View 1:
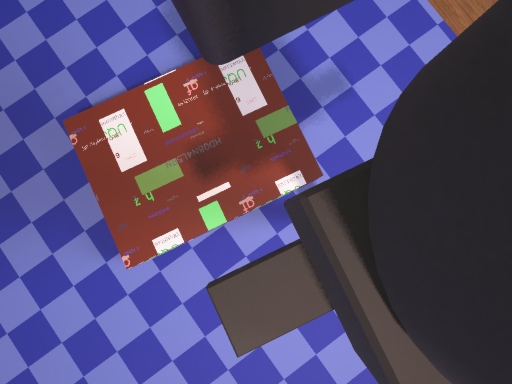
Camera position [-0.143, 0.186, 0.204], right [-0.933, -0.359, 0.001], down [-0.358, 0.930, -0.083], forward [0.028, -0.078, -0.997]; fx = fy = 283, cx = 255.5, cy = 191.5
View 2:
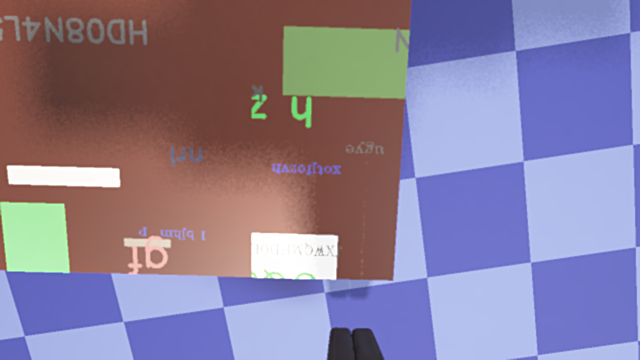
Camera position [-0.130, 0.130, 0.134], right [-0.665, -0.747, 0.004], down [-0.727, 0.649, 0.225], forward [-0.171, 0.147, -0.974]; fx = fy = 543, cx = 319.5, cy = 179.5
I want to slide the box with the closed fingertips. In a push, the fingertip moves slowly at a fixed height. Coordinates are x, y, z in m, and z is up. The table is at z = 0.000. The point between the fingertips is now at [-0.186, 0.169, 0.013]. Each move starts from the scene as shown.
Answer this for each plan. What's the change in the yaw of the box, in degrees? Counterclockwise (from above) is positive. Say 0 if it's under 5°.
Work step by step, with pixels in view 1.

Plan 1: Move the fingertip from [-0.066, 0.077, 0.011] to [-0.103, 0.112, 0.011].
Center of mass: [197, 153]
Path: [209, 33] to [240, 95]
Looking along the push, its line passes 0.044 m left of the center of mass.
Pushing on the left turns it clockwise.
Answer: -15

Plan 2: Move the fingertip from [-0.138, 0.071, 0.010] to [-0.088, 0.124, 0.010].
Center of mass: [197, 153]
Path: [307, 61] to [214, 104]
Looking along the push, its line passes 0.028 m right of the center of mass.
Pushing on the right turns it counterclockwise.
Answer: 13
